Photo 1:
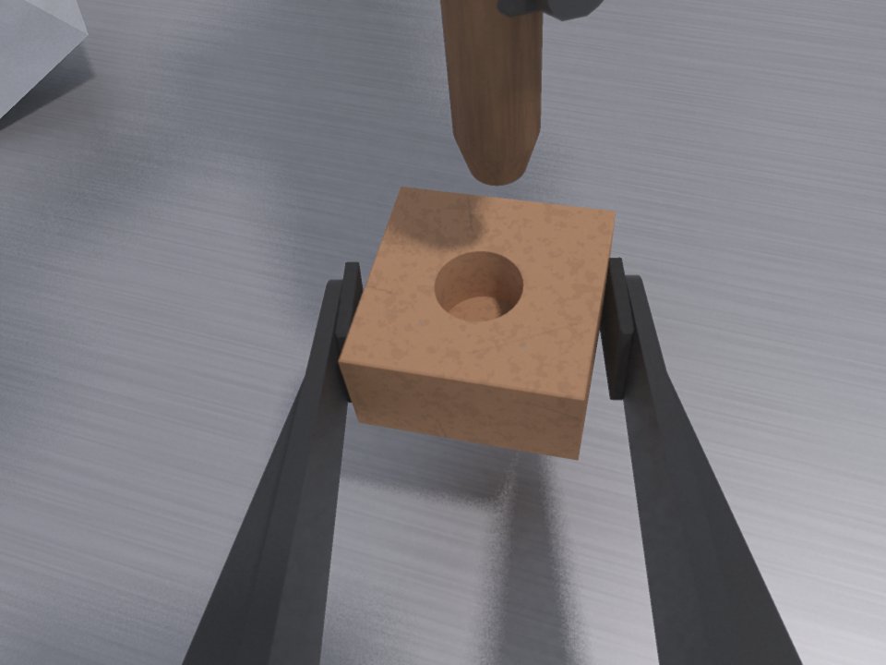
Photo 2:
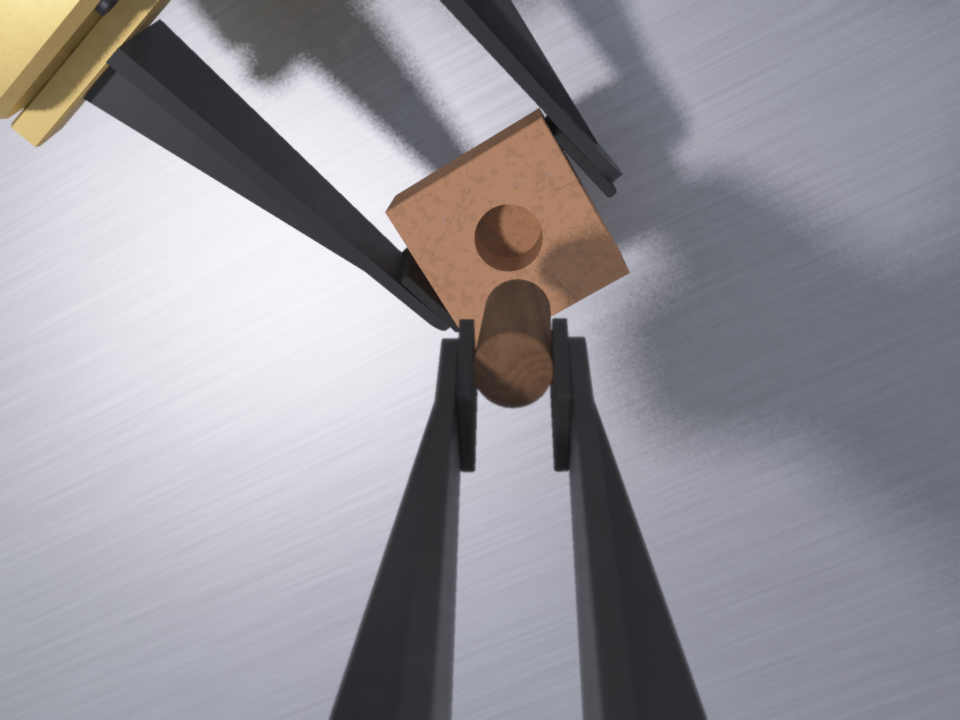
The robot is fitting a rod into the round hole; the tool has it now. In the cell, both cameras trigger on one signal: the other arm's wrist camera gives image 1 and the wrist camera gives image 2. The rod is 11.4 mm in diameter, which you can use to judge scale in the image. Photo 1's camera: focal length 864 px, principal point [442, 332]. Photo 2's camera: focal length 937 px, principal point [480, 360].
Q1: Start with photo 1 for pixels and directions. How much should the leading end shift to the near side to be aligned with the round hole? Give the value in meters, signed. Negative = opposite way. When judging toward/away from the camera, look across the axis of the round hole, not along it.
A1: 0.0064
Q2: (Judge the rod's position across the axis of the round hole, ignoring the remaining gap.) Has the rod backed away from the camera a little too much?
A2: Yes
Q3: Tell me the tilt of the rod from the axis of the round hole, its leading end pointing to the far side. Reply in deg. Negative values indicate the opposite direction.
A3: 2.5
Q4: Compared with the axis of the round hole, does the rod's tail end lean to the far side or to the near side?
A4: Near side
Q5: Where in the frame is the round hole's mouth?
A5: [478, 285]
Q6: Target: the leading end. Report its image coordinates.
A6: [497, 163]
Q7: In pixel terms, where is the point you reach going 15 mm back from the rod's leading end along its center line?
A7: [494, 77]
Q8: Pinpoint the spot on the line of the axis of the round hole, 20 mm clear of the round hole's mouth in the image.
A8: [471, 191]
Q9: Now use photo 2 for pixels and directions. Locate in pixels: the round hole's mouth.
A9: [508, 238]
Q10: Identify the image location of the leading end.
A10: [518, 300]
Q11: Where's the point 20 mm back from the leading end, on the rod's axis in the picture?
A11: [515, 333]
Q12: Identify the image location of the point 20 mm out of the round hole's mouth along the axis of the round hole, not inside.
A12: [508, 264]
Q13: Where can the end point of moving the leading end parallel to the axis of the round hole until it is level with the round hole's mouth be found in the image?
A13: [517, 274]
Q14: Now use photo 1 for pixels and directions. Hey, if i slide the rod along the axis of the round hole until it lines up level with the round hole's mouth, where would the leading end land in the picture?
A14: [501, 250]
